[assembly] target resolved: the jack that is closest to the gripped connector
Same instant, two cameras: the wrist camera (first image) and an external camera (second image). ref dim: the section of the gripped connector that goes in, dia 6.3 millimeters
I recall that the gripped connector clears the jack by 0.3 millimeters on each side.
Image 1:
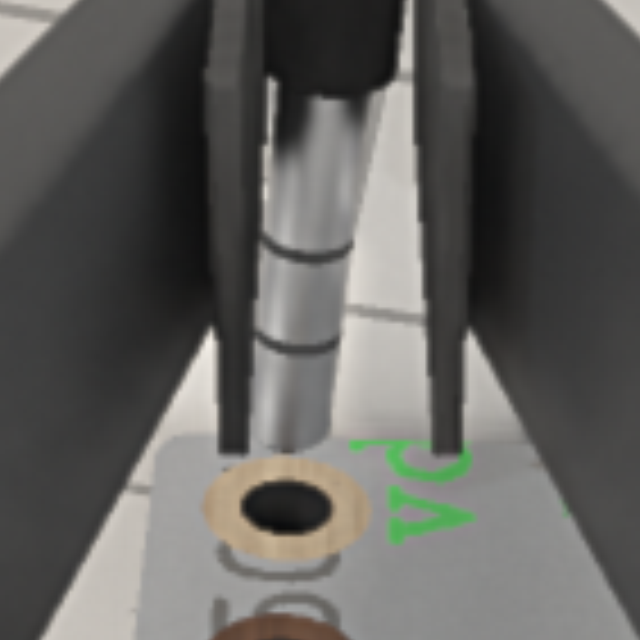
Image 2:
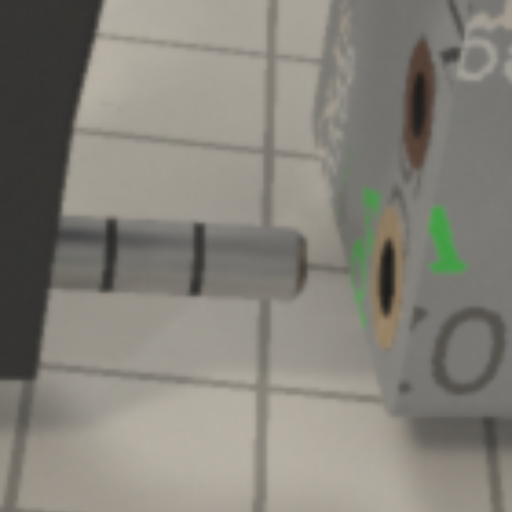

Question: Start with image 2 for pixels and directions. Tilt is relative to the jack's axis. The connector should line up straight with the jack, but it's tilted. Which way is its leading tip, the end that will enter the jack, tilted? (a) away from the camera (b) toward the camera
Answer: b
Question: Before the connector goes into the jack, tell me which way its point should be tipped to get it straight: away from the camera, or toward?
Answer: Away
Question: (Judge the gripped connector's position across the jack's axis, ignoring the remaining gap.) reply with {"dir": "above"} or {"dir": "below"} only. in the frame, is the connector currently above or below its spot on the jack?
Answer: {"dir": "above"}
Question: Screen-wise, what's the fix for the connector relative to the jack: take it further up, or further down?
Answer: Take it further down on the screen.
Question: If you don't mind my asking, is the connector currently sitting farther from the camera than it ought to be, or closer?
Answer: closer
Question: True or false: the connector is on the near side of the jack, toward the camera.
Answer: True
